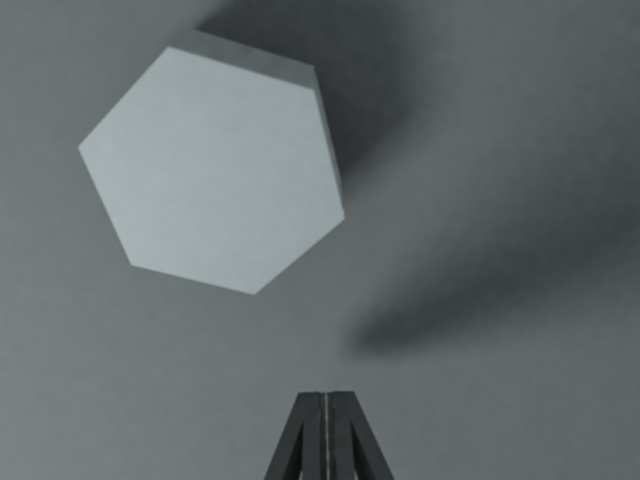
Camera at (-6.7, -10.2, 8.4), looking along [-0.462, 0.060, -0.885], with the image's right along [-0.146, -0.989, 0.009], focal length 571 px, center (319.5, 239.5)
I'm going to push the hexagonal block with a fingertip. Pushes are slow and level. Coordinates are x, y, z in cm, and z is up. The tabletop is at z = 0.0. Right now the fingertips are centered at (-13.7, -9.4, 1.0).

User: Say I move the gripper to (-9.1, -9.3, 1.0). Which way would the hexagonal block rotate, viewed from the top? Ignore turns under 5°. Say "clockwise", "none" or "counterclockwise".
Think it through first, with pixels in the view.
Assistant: The push goes from (326, 405) to (272, 148).
In the view, it goes mostly up.
The center of mass is at (223, 164). Projected to the push's height, it's at (220, 171).
The push's line passes right of the center of mass.
Pushing up, right of the center of mass, turns it counterclockwise.
Answer: counterclockwise

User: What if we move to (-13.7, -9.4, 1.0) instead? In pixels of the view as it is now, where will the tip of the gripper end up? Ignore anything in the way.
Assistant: (330, 405)
